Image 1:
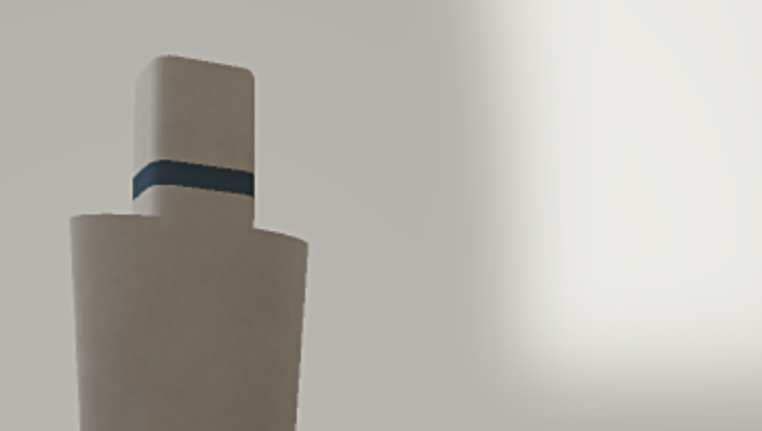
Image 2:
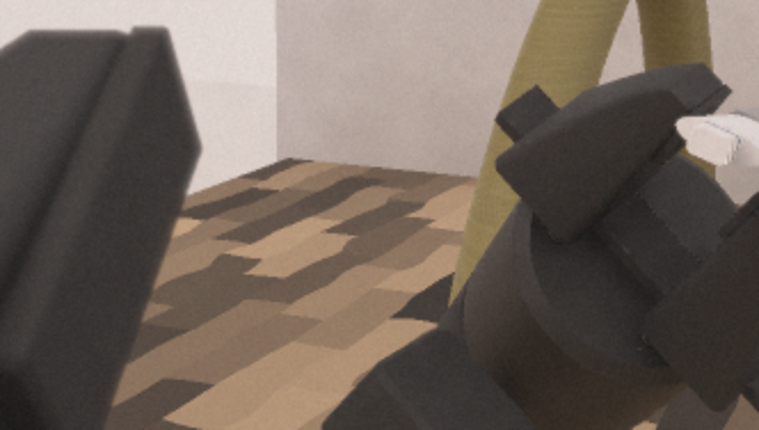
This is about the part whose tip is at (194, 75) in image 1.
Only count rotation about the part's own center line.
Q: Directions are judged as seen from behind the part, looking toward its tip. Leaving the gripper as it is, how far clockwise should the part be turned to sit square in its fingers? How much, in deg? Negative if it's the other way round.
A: -23
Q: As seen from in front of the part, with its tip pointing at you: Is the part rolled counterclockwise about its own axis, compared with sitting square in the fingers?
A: Yes
